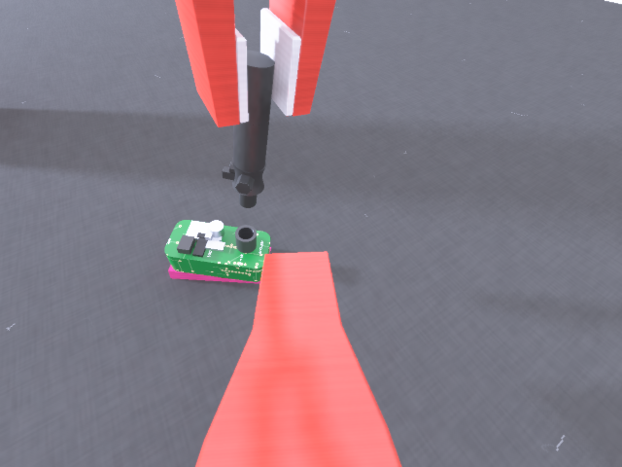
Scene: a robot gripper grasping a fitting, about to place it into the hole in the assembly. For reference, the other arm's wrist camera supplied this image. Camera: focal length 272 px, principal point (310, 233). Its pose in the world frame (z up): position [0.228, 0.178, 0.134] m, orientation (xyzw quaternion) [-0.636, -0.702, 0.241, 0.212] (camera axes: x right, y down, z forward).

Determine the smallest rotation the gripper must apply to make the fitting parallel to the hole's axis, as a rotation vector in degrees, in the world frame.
[2, 3, -1]
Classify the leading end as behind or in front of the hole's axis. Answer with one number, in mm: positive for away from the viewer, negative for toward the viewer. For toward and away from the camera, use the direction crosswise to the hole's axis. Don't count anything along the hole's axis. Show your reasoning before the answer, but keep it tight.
Leading end at (247, 202), hole at (245, 233)
Gap along the axis ≈ 26.2 mm
Pushed straight in, it lands at (248, 239)
Its miss has a component of 6.8 px toward the viewer
Scale that way ≈ 1.69 px/mm
Offset = 6.8 / 1.69 = 4.0 mm
Final answer: -4.0
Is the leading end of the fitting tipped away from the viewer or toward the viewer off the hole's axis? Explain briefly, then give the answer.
Leading end at (247, 202)
50 mm back along its center line: (253, 66)
If it were straight, that would be at (243, 69)
The difference has a component of 3.9 px away from the viewer
At about 1.78 px/mm, that's 3.9 / 1.78 = 2.2 mm
Its back end leans asin(2.2 / 50) = 3° that way, so its leading end points toward the viewer
Final answer: toward
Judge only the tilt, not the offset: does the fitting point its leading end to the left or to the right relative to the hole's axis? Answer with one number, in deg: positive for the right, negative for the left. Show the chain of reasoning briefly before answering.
Leading end at (247, 202)
50 mm back along its center line: (253, 66)
If it were straight, that would be at (243, 69)
The difference has a component of 10.5 px to the right
At about 3.97 px/mm, that's 10.5 / 3.97 = 2.6 mm
Its back end leans asin(2.6 / 50) = 3° that way, so its leading end points to the left
Final answer: -3
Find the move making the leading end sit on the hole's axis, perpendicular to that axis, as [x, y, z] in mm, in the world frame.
[-3.5, -2.2, 0.4]
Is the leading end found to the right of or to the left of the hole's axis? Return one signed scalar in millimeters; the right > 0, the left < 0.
1.2
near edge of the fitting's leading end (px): (248, 208)
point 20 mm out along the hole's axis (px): (244, 205)
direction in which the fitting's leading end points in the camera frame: [-0.21, 0.63, 0.75]
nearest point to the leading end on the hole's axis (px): (244, 195)
